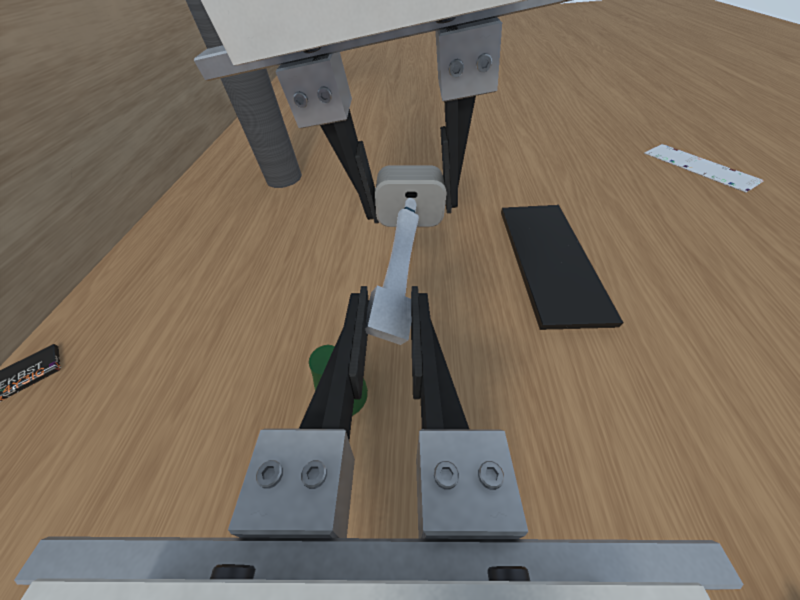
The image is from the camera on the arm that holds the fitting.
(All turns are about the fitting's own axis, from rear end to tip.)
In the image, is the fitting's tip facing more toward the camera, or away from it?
Away
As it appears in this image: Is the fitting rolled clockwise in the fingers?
Yes
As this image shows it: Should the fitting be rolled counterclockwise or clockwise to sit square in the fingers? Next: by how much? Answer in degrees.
Counterclockwise, 26 degrees
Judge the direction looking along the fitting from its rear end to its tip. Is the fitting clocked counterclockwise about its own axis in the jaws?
No
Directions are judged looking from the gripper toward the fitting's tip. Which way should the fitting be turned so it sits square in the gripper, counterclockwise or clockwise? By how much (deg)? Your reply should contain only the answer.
Counterclockwise, 26 degrees
